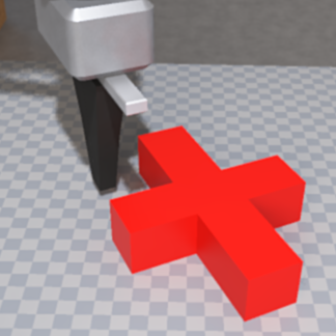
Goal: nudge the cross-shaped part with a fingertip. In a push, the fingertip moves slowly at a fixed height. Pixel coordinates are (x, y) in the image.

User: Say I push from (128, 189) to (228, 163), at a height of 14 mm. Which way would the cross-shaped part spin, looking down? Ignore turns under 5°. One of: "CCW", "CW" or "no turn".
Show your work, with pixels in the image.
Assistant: In the image, it goes mostly right.
The center of mass is at (209, 210).
The push's line passes above the center of mass.
Pushing right, above the center of mass, turns it clockwise.
Answer: CW
